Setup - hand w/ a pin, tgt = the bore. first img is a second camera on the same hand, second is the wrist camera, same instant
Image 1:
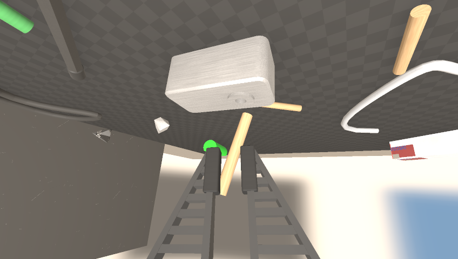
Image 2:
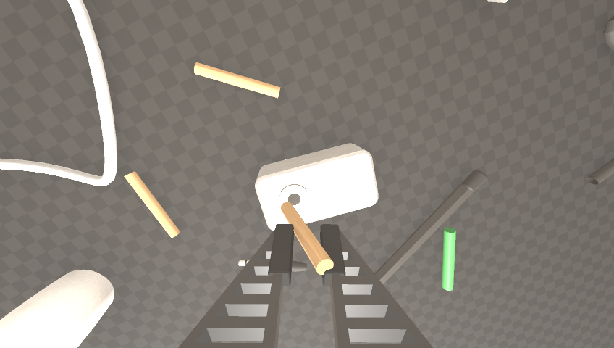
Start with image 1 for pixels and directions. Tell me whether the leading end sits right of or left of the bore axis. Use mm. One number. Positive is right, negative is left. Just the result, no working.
4.1
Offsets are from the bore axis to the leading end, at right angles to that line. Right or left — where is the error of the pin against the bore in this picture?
Right
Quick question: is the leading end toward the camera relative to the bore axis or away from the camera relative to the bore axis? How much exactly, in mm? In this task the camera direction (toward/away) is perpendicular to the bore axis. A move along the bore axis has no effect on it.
toward, 0.7 mm
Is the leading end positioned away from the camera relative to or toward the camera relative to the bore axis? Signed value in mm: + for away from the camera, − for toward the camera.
-0.7
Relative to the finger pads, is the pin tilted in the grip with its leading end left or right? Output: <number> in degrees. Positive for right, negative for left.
21
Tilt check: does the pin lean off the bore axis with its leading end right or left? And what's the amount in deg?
right, 15°
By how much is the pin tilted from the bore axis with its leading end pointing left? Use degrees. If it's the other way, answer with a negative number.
-15
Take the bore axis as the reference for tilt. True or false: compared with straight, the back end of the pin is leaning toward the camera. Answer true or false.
true
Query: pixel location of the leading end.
(247, 115)
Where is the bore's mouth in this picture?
(240, 100)
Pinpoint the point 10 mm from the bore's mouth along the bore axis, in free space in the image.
(239, 117)
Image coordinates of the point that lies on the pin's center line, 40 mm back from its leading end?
(222, 186)
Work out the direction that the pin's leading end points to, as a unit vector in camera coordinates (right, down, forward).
[0.33, -0.90, 0.29]
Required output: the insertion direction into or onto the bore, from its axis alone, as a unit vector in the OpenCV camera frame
[0.07, -0.95, 0.29]
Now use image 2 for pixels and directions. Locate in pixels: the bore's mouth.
(294, 199)
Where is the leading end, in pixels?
(286, 207)
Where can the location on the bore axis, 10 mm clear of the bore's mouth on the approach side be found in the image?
(295, 207)
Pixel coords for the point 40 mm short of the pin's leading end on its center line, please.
(320, 259)
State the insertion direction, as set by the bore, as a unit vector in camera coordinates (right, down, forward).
[-0.10, -0.27, 0.96]
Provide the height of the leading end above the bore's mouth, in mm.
8.8 mm
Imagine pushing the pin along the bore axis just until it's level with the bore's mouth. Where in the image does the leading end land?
(286, 200)
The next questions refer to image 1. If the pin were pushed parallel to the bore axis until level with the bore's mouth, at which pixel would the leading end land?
(248, 100)
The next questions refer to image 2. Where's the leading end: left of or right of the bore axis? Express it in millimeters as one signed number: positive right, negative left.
-4.2
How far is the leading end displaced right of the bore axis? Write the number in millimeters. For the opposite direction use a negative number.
-4.2
